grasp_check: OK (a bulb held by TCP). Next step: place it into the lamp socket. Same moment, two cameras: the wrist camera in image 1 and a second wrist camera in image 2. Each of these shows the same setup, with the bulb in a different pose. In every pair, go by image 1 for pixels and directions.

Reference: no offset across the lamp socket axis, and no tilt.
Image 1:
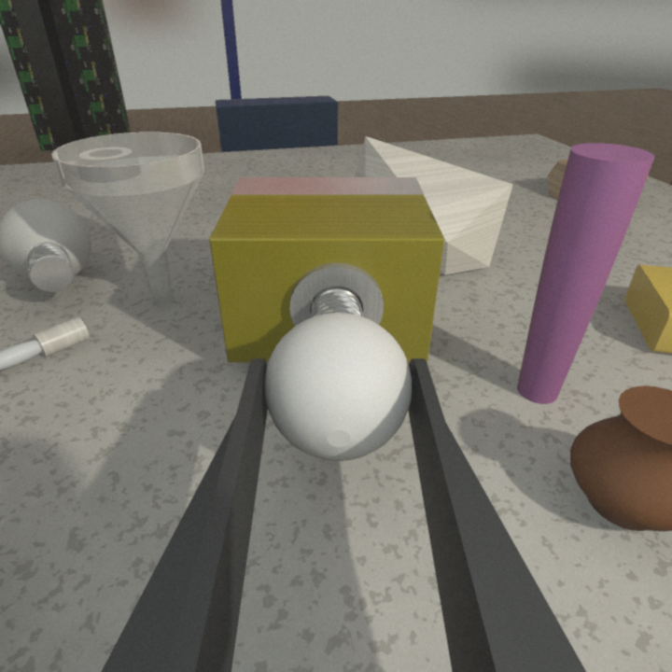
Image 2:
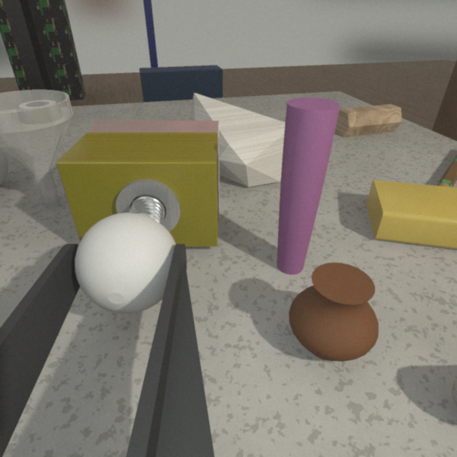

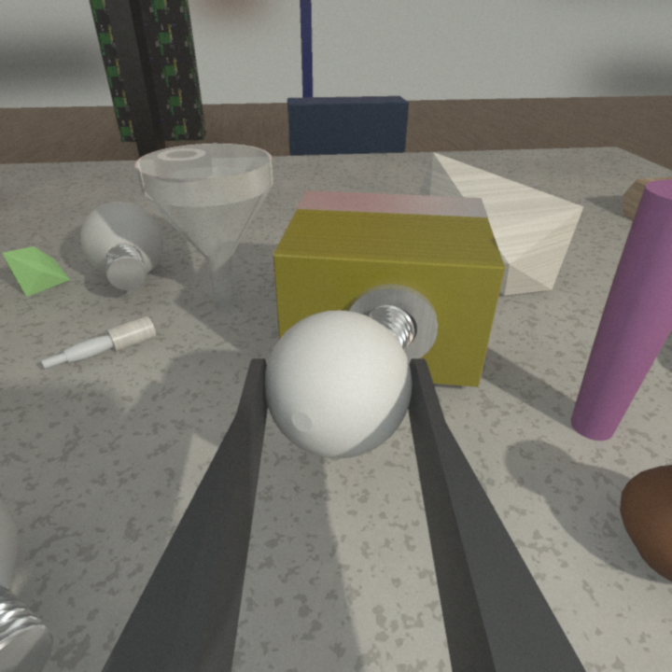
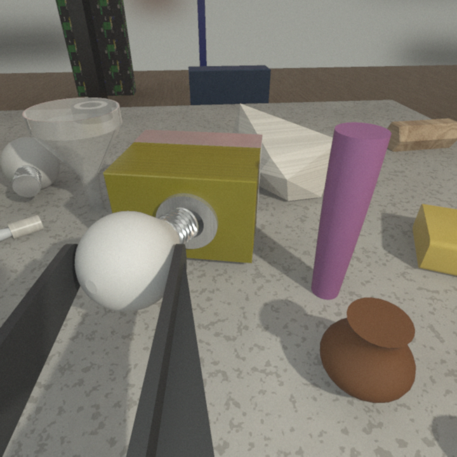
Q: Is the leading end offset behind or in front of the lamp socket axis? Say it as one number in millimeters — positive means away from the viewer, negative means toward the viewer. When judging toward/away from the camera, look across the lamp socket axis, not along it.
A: -2.4
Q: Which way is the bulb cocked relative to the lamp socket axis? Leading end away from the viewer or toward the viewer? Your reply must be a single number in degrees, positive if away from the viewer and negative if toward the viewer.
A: 8
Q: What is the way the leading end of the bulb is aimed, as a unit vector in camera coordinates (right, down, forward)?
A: [0.45, -0.40, 0.80]
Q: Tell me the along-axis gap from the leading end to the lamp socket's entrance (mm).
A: 2.9 mm
